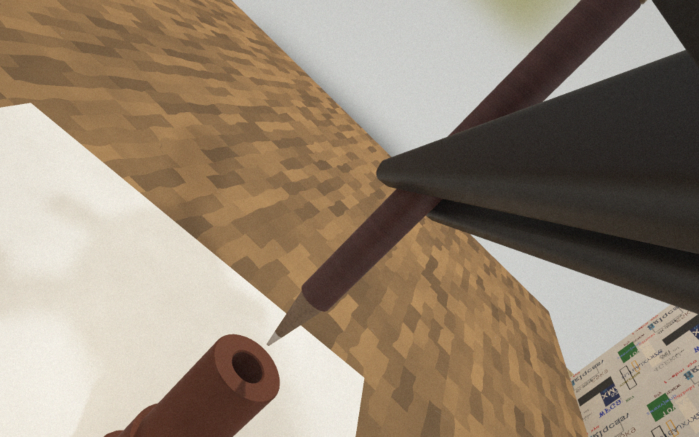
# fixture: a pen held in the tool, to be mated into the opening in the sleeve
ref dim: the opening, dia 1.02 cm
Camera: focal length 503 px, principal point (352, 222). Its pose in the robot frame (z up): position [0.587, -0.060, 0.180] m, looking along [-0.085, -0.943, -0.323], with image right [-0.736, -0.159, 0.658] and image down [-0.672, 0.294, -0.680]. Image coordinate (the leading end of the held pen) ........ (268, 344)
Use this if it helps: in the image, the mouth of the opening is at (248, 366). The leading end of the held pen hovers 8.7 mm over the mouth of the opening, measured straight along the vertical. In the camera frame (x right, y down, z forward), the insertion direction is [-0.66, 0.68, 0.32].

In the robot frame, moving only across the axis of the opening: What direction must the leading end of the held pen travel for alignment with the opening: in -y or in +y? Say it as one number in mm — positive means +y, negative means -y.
+1.4
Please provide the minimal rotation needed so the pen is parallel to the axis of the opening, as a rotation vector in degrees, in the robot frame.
[0, 0, 0]
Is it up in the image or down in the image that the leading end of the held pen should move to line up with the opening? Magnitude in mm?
down, 0.5 mm
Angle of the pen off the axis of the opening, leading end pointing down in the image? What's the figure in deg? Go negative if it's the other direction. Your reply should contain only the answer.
0
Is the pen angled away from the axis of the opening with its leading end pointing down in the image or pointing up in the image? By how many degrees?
0°
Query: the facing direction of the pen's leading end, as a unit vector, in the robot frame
[0.00, 0.00, -1.00]
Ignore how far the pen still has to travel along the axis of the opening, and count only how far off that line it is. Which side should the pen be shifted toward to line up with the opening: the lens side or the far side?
the lens side
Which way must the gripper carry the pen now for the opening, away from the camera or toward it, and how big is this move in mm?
Toward the camera, 1.3 mm.
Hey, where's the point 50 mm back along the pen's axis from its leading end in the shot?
(391, 221)
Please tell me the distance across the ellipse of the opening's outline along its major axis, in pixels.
37 px
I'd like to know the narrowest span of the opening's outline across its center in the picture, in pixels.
24 px
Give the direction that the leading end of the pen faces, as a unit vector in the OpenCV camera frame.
[-0.66, 0.68, 0.32]
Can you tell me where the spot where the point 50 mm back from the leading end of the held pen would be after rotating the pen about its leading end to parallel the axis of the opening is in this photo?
(391, 221)
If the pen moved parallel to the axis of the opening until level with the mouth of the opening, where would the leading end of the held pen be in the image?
(249, 363)
